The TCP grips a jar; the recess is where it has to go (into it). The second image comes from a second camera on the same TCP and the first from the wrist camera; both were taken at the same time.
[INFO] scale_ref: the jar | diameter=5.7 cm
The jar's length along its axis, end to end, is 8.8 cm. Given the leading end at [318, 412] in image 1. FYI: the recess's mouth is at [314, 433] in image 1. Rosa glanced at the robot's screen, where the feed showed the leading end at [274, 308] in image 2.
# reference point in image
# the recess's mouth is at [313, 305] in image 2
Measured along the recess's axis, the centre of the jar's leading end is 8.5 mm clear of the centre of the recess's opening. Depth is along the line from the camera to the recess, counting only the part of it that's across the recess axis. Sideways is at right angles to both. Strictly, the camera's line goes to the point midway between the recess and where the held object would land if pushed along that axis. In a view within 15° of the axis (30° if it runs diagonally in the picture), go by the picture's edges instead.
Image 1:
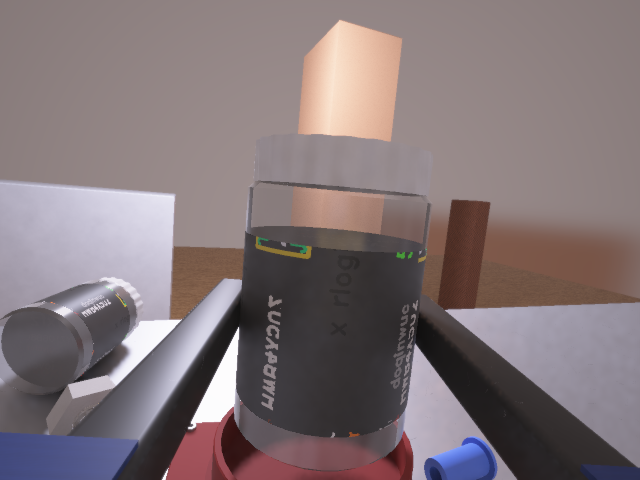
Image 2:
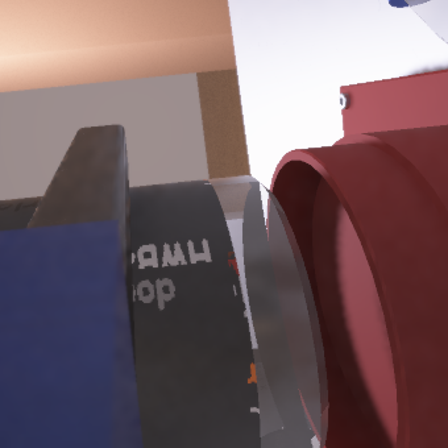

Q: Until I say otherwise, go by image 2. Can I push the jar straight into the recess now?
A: Yes. It's lined up and straight, so push it straight in.
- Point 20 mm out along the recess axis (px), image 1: [319, 379]
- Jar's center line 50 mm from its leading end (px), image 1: [332, 269]
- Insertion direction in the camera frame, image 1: [-0.09, 0.99, 0.12]
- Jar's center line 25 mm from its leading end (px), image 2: [157, 320]
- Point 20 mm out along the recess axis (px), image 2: [220, 314]
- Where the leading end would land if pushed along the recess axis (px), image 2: [314, 304]
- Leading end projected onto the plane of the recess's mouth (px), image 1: [316, 435]
